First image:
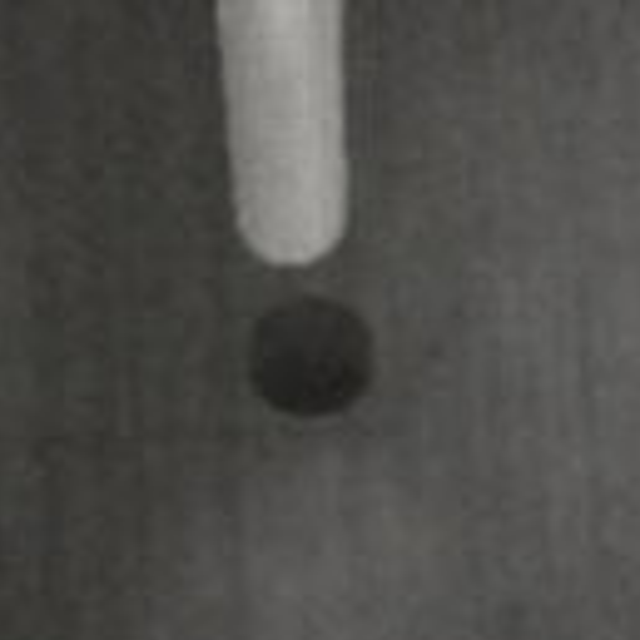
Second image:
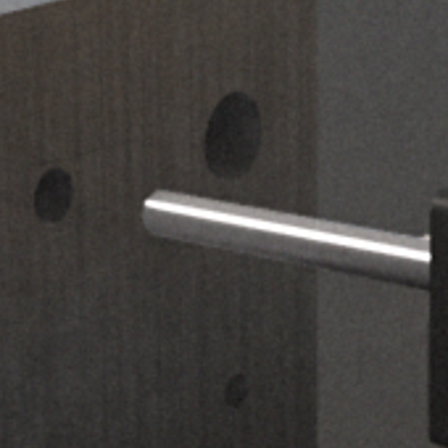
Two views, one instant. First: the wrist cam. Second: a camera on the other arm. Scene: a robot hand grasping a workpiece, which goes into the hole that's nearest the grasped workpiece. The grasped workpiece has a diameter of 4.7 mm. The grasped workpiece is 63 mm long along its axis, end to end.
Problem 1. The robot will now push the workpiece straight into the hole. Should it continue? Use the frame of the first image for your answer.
Yes. It's lined up and straight, so guide it straight in.
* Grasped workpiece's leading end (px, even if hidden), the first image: x=292, y=221
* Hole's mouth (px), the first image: x=309, y=356
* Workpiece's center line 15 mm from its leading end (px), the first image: x=279, y=15
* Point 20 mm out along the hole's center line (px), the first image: x=298, y=120
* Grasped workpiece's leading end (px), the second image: x=154, y=211
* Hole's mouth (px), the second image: x=53, y=196
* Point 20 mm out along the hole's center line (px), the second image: x=211, y=227
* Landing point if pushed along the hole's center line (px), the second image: x=56, y=192
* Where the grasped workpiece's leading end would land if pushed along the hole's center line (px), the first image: x=299, y=362
